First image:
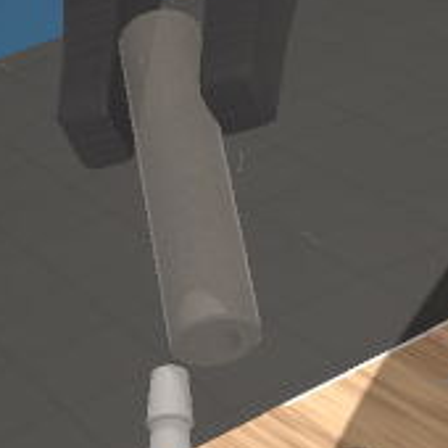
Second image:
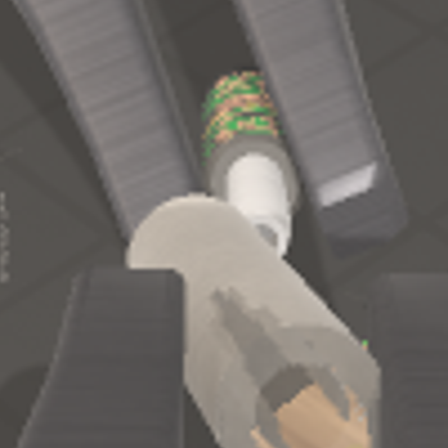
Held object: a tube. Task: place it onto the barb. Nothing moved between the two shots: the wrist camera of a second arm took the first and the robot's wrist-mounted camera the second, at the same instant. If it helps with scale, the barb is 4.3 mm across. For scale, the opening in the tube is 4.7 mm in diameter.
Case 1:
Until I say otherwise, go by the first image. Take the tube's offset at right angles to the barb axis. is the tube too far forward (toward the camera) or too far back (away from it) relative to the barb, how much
too far forward, 1 mm

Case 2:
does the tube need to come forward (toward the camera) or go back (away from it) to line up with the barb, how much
back, 1 mm

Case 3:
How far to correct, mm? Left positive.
4 mm

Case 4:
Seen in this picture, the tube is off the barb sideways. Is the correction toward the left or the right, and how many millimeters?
Toward the left, 4 mm

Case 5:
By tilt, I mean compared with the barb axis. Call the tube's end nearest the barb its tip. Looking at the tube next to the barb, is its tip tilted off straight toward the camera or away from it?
Its tip is tilted off toward the camera.

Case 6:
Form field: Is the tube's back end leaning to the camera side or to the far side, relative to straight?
The back end leans 3° to the far side.

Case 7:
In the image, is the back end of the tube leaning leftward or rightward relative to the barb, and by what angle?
Leftward, 8°
